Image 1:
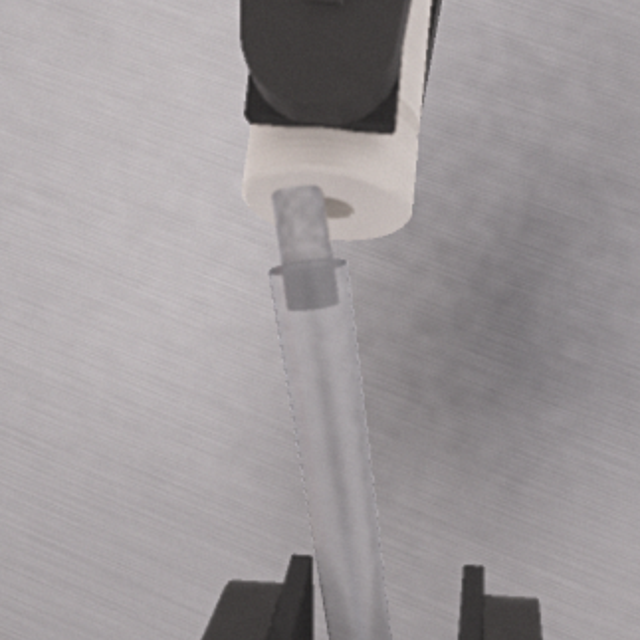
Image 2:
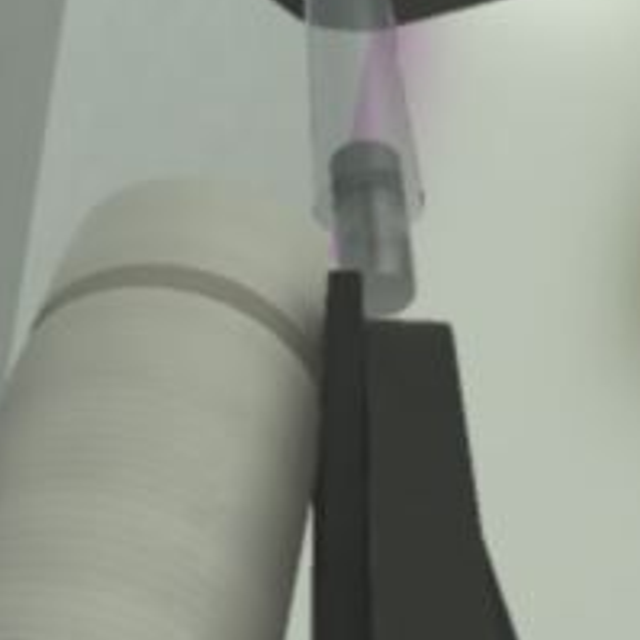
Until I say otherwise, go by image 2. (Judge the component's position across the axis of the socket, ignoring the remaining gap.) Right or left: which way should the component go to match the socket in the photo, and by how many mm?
Left, 8.6 mm
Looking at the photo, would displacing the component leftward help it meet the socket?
Yes
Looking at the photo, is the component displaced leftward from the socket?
No
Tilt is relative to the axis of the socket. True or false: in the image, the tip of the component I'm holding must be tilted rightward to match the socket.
False
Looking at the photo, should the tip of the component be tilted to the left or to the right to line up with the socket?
To the left.
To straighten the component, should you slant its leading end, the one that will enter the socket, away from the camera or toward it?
toward
